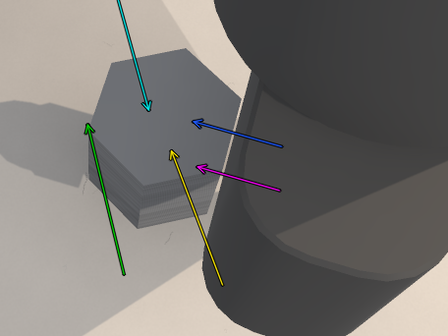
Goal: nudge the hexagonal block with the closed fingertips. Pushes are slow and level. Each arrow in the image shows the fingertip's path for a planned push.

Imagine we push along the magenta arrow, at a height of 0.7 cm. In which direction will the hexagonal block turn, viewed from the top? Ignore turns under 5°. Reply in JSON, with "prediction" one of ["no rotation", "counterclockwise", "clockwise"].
{"prediction": "no rotation"}
